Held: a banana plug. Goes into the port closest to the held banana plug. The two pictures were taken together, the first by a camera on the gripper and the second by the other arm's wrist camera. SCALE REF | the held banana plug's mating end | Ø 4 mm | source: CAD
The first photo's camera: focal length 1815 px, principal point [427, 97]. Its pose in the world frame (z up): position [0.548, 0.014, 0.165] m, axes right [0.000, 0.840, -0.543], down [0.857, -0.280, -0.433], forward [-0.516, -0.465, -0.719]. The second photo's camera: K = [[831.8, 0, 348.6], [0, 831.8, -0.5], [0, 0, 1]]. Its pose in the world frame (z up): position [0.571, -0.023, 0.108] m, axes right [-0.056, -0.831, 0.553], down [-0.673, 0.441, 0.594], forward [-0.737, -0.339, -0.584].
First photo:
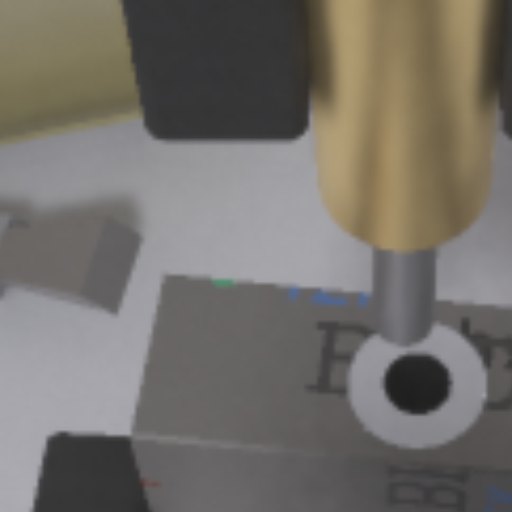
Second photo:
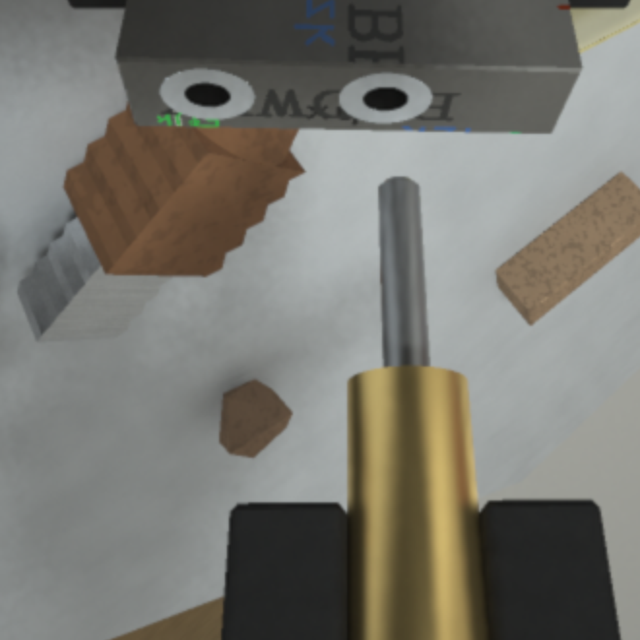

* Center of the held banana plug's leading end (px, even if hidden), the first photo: [403, 323]
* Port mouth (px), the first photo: [417, 383]
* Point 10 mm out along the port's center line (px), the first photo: [418, 316]
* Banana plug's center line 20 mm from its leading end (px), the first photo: [404, 156]
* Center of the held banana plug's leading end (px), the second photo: [398, 182]
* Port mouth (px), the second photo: [385, 98]
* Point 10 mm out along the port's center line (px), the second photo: [388, 187]
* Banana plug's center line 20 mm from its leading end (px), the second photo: [408, 409]
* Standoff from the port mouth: 10 mm
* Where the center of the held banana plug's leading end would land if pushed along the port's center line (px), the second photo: [394, 96]
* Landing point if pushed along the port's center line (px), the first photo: [403, 388]
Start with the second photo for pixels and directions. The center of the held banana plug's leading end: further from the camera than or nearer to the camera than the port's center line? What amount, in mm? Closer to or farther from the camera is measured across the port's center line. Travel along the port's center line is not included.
0 mm
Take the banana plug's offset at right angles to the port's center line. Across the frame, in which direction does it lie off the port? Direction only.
right
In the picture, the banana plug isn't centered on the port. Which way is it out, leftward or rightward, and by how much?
Rightward, 1 mm
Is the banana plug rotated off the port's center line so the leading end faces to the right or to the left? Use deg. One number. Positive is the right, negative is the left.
0.0
